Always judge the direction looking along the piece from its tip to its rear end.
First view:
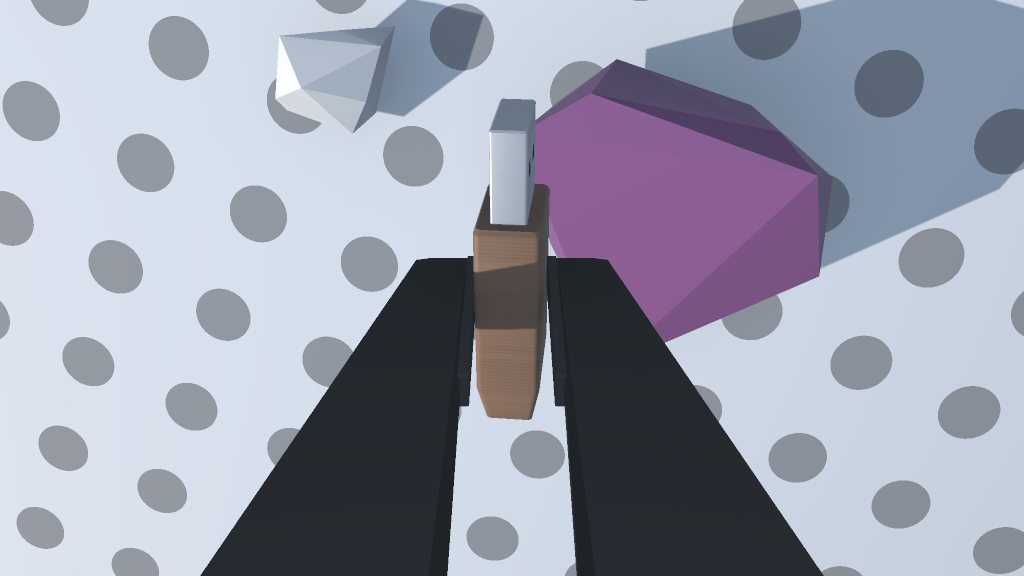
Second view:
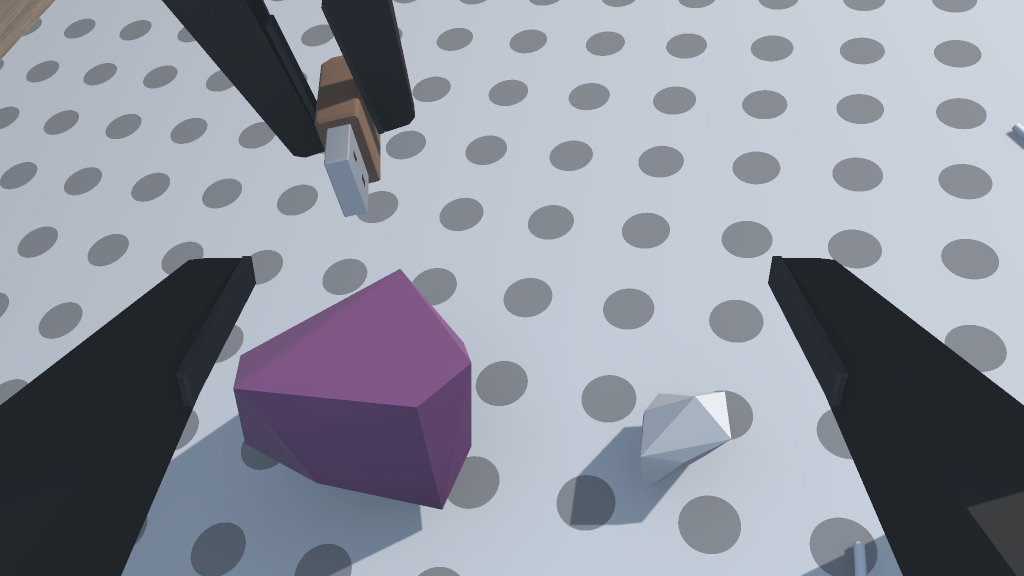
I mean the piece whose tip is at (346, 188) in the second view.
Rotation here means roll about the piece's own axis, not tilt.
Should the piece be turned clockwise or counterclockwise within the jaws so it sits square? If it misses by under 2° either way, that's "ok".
Counterclockwise
